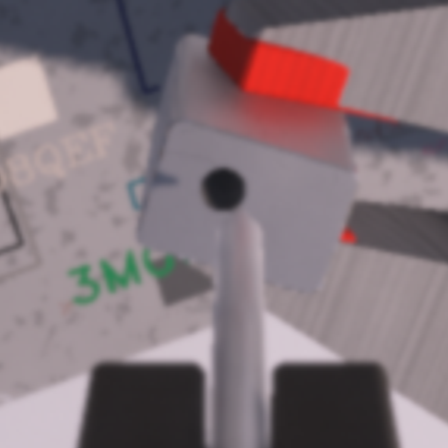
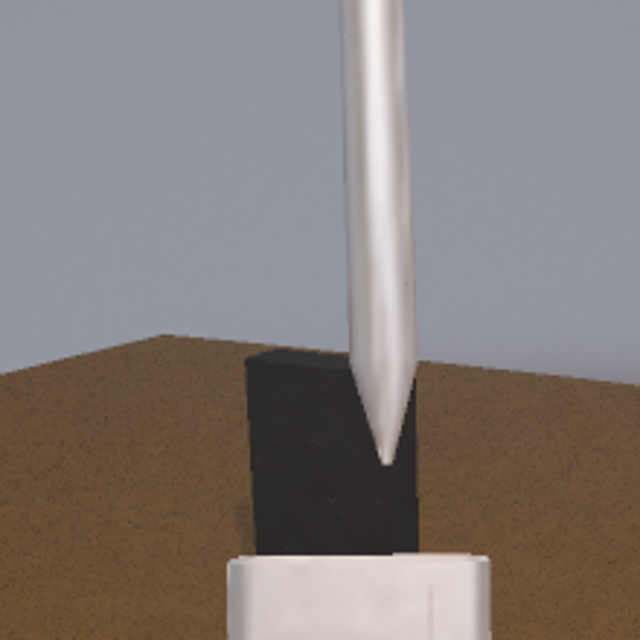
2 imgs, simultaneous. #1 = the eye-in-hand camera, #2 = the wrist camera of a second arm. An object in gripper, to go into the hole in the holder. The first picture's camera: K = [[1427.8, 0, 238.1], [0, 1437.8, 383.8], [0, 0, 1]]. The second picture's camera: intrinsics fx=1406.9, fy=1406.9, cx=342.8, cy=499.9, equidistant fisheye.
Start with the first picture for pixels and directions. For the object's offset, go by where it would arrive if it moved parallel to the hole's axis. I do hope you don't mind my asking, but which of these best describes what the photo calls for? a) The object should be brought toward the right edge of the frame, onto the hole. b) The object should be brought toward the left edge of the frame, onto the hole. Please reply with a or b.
b
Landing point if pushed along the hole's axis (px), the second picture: (388, 555)
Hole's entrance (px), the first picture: (223, 189)

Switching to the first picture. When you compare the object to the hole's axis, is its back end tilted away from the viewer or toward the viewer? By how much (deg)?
1 deg away
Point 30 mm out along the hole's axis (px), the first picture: (221, 307)
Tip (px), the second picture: (387, 464)
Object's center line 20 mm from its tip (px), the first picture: (238, 292)
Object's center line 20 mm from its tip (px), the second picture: (377, 167)
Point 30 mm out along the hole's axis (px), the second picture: (374, 118)
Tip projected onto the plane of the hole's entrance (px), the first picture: (238, 189)
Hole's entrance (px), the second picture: (380, 555)
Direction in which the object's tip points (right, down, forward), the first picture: [0.00, -0.48, 0.88]
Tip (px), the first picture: (239, 209)
